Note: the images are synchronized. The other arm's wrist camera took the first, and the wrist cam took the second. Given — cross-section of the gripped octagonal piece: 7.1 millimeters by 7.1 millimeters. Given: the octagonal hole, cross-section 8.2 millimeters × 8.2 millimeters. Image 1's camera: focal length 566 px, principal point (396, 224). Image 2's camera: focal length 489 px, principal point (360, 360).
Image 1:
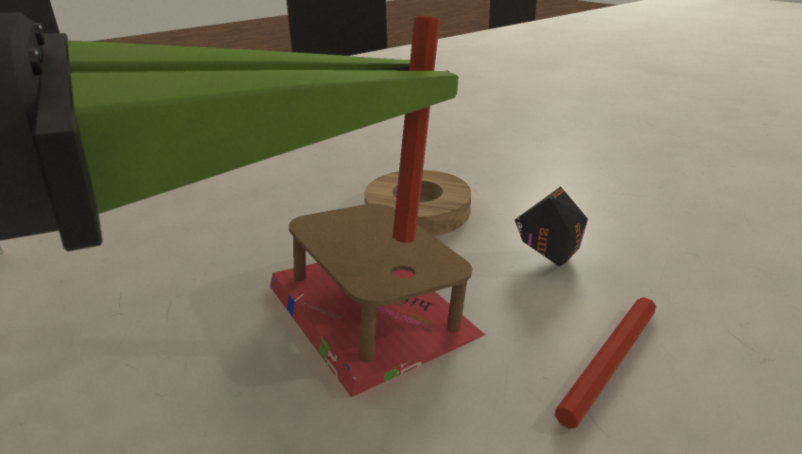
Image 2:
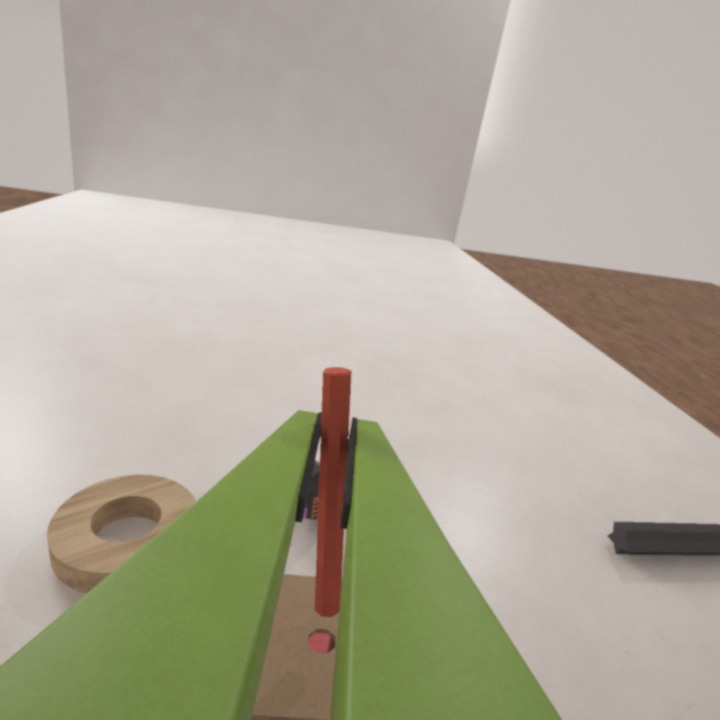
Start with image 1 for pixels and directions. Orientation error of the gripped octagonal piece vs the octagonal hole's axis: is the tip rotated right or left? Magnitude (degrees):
left, 1°

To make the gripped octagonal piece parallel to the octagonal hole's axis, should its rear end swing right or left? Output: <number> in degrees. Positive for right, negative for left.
-1

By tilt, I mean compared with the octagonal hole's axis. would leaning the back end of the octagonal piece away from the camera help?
no

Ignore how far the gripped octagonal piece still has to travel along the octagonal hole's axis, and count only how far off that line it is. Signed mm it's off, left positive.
1 mm

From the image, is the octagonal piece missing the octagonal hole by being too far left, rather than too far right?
Yes

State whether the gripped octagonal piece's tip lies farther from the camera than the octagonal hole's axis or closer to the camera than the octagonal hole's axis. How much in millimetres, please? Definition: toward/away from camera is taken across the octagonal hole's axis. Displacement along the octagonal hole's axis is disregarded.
closer, 1 mm
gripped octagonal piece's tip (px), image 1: (403, 239)
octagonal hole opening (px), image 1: (403, 271)
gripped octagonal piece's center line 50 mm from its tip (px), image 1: (420, 84)
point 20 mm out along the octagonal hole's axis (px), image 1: (408, 218)
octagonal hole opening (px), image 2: (322, 640)
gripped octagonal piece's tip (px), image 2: (327, 609)
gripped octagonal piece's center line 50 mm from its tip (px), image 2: (334, 441)
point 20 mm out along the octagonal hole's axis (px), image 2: (331, 585)
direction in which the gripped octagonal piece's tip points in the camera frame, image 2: [-0.05, 0.97, 0.22]
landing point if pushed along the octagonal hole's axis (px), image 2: (321, 644)
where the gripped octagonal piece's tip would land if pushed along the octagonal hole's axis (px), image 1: (400, 272)

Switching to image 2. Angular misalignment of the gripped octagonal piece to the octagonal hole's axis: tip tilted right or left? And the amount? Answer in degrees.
right, 6°

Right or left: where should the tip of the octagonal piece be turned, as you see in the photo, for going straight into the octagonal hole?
left
